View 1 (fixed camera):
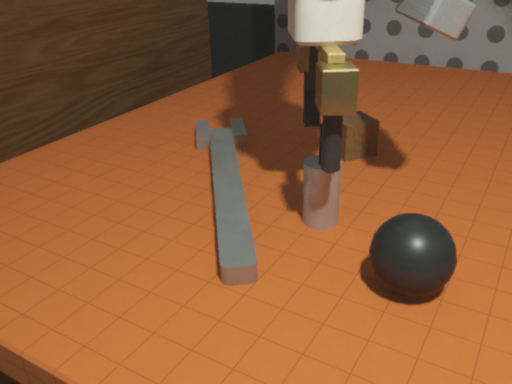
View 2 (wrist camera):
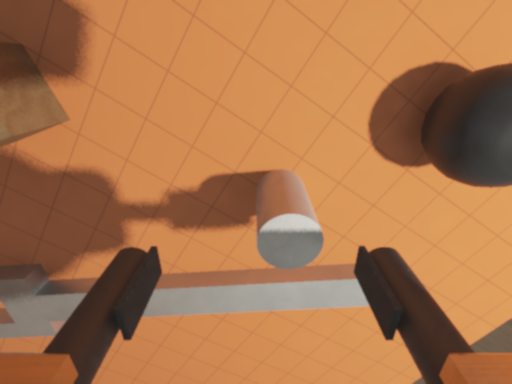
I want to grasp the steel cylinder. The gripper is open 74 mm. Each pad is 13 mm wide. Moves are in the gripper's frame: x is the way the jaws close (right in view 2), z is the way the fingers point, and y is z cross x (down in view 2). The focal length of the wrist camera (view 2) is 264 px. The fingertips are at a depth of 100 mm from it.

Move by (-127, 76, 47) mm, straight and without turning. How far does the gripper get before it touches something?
About 31 mm

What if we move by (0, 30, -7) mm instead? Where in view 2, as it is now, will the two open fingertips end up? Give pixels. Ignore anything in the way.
(166, 330) and (349, 330)
